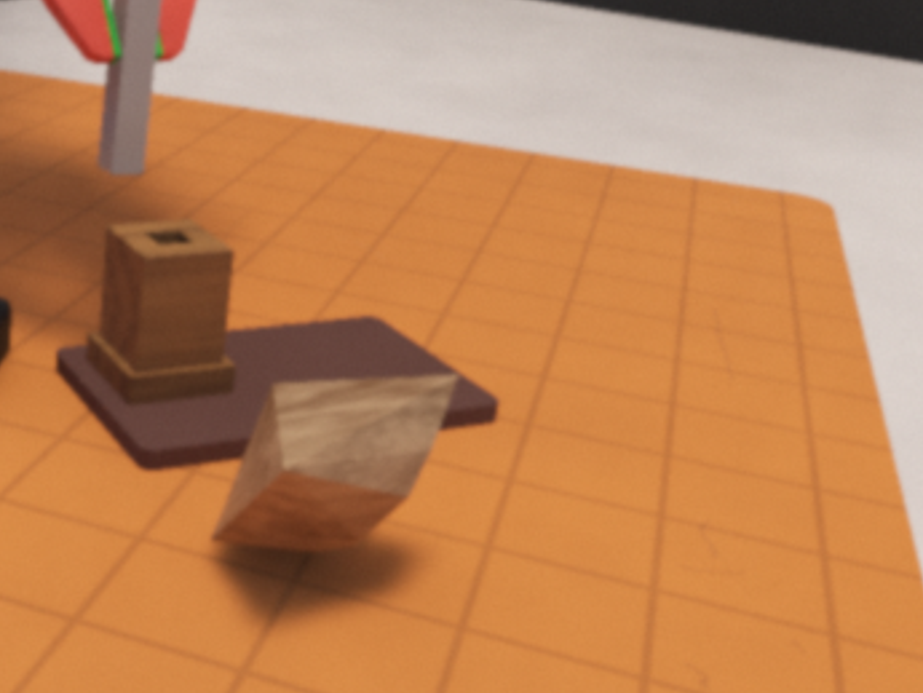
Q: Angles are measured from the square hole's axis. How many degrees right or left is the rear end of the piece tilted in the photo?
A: 2° right.

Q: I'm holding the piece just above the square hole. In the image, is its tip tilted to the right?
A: No

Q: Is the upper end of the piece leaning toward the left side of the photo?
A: No

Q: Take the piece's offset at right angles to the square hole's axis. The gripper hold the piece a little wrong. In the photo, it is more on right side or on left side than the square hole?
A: Left side

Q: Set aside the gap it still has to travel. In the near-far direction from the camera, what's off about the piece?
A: It's too far from the camera.

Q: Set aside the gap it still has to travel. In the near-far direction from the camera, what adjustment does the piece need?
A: Move it nearer the camera.
